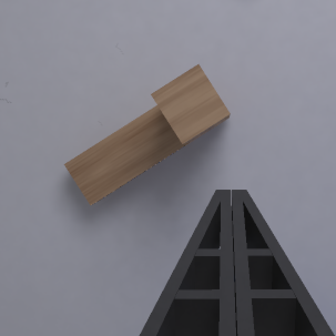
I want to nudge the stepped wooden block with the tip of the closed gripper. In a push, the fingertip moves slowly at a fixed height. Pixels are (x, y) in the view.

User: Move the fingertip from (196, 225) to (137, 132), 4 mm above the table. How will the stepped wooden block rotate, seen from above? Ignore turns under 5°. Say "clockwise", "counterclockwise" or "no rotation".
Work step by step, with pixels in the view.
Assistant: In the view, it goes mostly up.
The center of mass is at (167, 126).
The push's line passes left of the center of mass.
Pushing up, left of the center of mass, turns it clockwise.
Answer: clockwise
